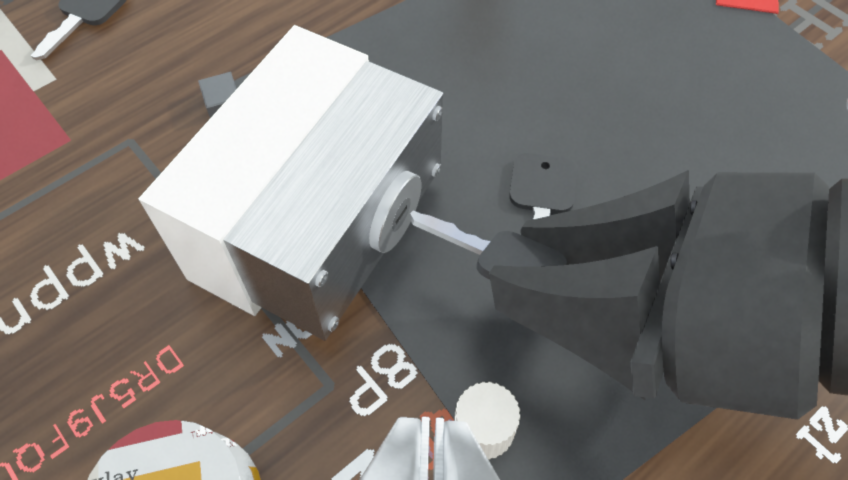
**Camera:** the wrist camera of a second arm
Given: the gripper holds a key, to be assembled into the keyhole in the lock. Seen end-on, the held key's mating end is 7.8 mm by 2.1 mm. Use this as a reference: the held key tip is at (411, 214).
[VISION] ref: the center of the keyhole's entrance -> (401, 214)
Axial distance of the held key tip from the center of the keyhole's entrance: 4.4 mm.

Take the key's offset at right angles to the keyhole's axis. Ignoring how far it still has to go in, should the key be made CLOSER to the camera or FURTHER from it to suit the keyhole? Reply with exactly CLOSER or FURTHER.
FURTHER
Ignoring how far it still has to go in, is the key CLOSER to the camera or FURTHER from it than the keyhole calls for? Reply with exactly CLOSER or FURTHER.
CLOSER
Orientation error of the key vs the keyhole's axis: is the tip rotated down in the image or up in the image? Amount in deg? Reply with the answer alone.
down, 1 deg
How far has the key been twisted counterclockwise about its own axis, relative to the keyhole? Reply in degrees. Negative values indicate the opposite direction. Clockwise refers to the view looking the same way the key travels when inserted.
-24
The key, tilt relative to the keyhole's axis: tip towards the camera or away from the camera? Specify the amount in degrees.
away, 1 deg
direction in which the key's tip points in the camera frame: [-0.88, -0.40, 0.27]
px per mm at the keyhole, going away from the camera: 0.8
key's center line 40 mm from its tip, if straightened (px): (510, 260)
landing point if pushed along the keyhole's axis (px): (400, 209)
